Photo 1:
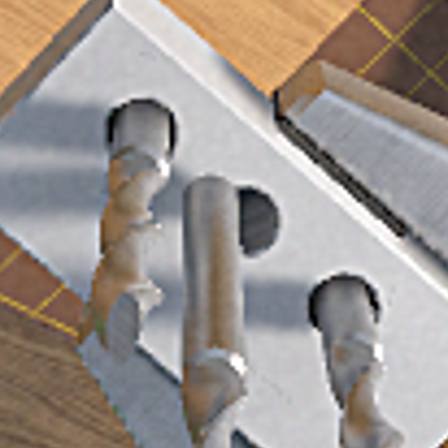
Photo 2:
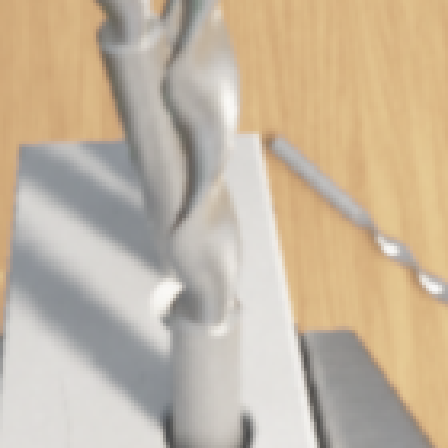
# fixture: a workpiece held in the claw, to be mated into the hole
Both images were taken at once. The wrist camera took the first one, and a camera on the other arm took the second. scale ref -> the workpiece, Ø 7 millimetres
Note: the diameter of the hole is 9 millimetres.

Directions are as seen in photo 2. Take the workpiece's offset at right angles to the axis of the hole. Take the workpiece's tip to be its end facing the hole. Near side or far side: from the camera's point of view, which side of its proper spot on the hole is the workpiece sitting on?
Far side

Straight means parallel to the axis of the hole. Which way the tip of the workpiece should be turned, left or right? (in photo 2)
It should be turned to the left.

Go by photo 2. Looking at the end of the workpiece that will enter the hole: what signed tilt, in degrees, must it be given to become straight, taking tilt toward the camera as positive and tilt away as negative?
9°
